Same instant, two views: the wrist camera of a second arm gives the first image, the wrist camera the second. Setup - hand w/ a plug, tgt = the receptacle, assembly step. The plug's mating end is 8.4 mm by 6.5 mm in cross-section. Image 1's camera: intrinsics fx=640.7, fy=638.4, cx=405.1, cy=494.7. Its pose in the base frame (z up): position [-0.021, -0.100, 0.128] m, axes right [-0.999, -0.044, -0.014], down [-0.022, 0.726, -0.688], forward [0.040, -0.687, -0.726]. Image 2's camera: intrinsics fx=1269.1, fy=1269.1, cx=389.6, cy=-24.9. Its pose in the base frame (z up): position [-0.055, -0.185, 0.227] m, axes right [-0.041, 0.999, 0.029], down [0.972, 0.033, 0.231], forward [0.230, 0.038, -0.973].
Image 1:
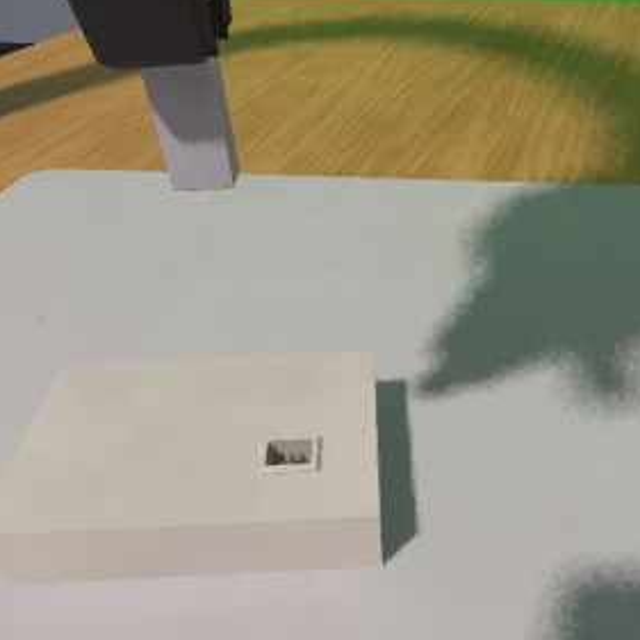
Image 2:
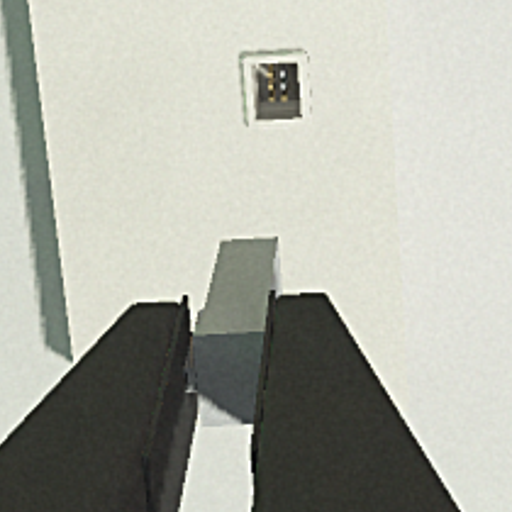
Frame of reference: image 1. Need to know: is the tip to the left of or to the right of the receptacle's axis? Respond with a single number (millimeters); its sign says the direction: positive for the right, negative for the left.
-4
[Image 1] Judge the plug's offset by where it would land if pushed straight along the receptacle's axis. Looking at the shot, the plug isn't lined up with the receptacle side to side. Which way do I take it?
Right
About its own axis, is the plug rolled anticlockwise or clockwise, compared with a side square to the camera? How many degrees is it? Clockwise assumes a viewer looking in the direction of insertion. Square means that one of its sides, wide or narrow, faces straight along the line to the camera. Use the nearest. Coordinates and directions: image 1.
14 degrees clockwise
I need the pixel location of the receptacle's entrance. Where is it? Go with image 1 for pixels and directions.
(289, 451)
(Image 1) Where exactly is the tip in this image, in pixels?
(207, 181)
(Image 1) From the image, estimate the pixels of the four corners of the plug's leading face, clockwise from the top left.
(182, 174), (240, 172), (234, 189), (173, 191)
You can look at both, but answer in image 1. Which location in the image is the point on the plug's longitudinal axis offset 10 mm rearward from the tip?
(189, 102)
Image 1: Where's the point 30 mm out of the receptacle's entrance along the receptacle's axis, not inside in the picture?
(263, 321)
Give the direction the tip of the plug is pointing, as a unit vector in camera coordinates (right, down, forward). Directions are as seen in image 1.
[0.02, 0.69, 0.72]
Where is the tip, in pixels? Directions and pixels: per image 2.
(252, 271)
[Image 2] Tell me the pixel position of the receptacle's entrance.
(276, 91)
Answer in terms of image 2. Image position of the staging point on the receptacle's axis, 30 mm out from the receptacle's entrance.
(263, 164)
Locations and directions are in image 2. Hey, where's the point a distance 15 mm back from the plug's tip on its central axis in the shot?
(240, 338)
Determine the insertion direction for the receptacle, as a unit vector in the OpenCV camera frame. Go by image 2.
[-0.03, -0.23, 0.97]
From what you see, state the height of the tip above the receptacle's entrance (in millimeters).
53
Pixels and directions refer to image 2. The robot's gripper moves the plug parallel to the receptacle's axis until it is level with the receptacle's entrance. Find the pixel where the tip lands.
(278, 115)
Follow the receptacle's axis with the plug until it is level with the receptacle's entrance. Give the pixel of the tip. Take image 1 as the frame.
(269, 453)
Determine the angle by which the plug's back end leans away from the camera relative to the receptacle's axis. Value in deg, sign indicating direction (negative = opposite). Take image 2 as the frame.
0
